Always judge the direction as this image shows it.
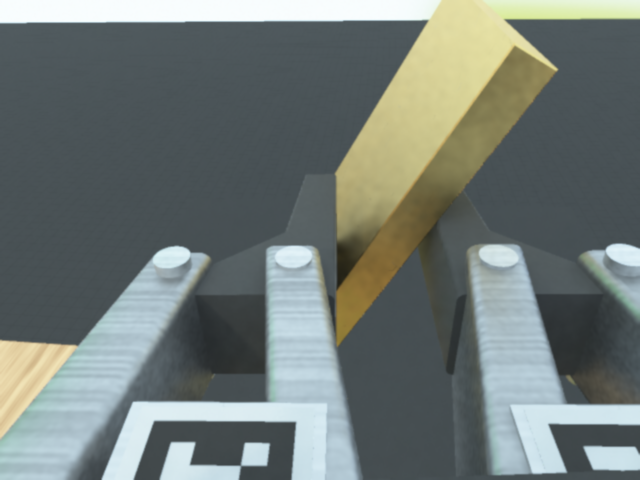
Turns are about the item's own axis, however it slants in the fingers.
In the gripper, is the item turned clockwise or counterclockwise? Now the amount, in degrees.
clockwise, 29.3°

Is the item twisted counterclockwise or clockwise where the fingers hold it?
clockwise
